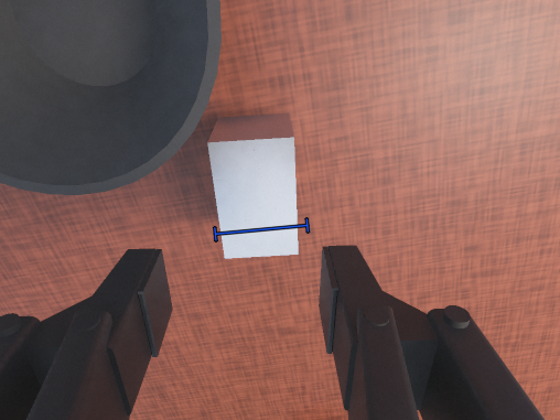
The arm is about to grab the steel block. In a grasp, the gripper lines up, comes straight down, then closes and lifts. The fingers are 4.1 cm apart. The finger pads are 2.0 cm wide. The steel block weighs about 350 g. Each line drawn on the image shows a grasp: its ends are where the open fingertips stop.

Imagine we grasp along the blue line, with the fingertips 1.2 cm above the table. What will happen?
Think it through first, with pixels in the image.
Open fingertips: (215, 234) and (307, 225)
Way in: clear.
The fingers overlap it by 2.0 cm from their tips.
Width at the pads: 2.9 cm
Once gripped, the pads press on it head-on.
Weight: about 350 g
Center of mass: (257, 184), 2.1 cm horizontally from the middle of where it's gripped
The pads can hold that.
Answer: It's held firmly, and lifts cleanly.
